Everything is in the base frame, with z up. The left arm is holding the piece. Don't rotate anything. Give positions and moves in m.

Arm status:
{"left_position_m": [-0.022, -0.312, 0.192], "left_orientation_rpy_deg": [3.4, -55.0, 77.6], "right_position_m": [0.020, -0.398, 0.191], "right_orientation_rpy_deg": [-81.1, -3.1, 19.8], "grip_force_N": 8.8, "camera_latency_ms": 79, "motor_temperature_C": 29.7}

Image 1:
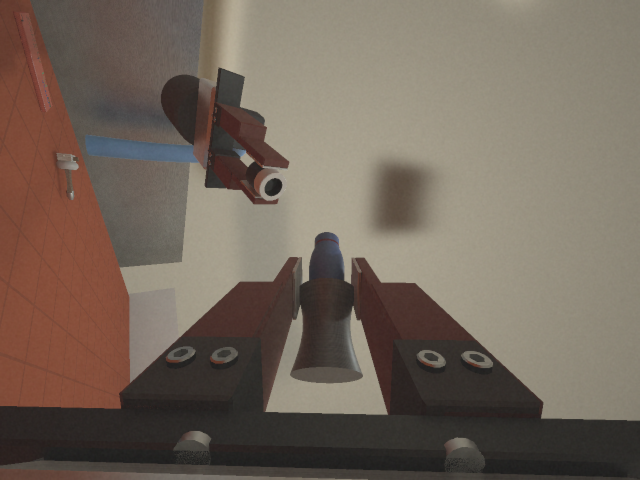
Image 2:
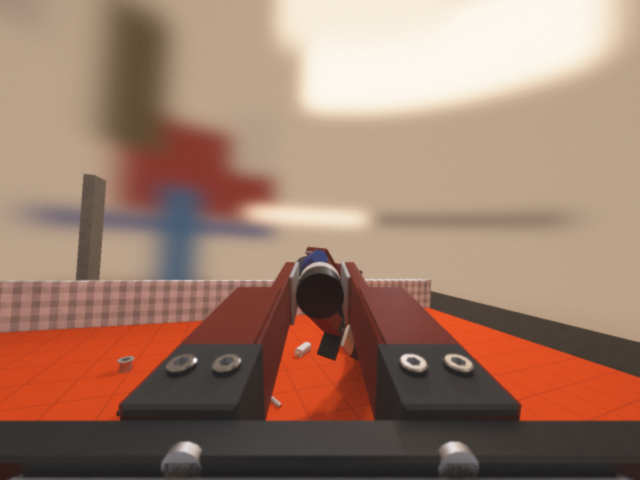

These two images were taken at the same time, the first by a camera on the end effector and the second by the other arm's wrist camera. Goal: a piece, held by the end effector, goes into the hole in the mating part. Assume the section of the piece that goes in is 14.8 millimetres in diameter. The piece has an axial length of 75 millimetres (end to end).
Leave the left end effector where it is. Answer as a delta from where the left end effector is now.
[0.000, 0.000, 0.000]
